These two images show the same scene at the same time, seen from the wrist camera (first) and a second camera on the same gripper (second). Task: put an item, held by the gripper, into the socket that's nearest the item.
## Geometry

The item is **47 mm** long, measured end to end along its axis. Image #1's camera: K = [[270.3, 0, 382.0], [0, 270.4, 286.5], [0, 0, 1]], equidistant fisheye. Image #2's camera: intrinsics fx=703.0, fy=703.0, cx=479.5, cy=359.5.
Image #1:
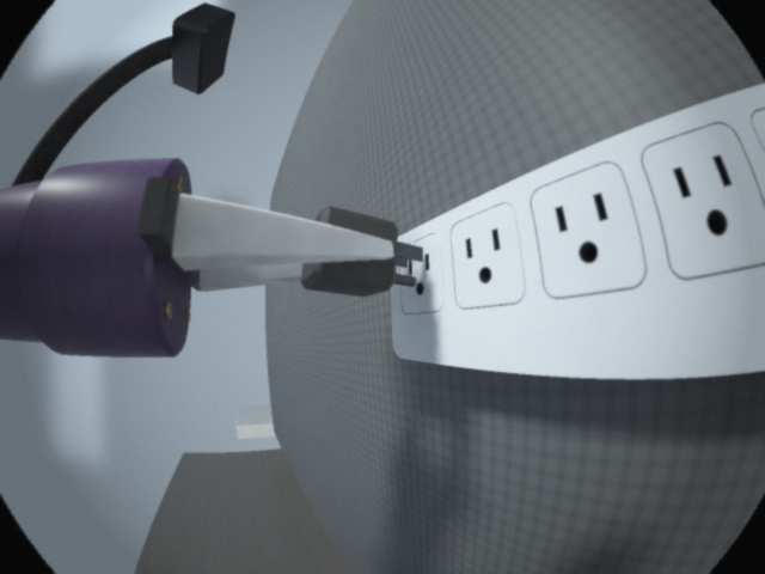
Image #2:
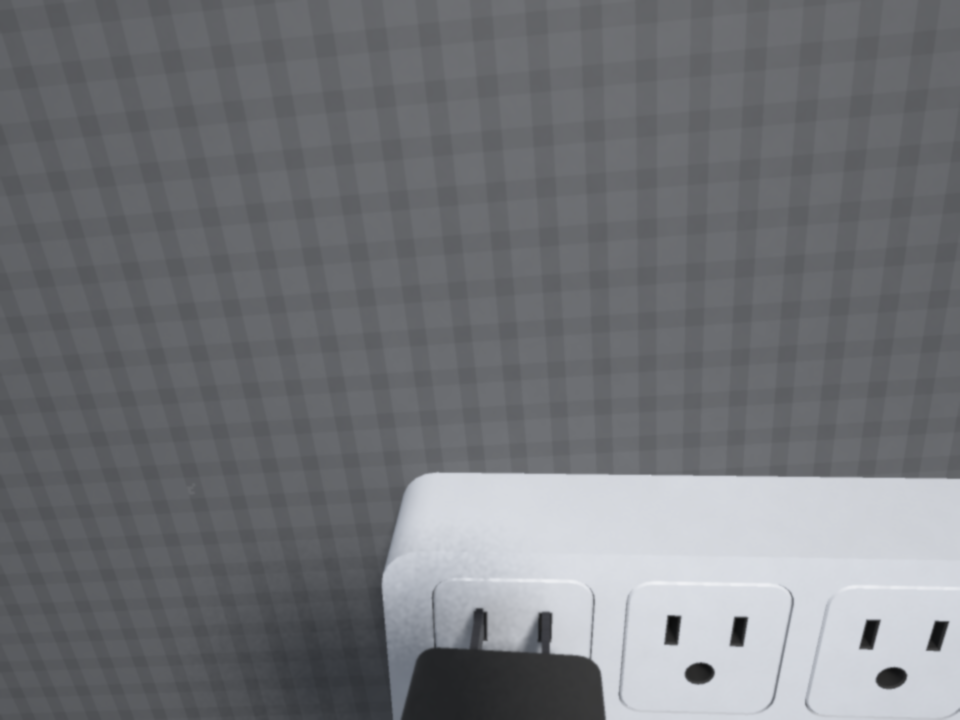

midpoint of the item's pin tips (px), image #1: (414, 269)
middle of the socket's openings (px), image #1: (419, 275)
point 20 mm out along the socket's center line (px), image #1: (380, 273)
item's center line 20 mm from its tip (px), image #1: (374, 261)
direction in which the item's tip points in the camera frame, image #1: [0.89, 0.13, 0.43]
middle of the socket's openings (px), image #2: (512, 646)
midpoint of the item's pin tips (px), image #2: (512, 645)
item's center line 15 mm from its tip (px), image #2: (508, 702)
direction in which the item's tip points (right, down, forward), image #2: [0.09, -0.28, 0.95]
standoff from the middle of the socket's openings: 2.5 mm
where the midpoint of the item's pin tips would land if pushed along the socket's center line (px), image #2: (512, 635)
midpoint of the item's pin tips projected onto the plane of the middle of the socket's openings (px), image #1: (418, 269)
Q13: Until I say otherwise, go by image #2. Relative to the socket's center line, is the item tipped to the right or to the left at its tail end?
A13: left
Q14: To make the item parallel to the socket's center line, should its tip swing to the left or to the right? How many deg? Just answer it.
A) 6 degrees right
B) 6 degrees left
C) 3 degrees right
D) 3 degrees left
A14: D
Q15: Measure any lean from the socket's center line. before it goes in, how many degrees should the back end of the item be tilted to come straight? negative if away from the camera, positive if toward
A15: -6°
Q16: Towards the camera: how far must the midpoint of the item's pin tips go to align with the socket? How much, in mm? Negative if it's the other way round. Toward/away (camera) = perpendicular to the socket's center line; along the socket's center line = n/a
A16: -2.9
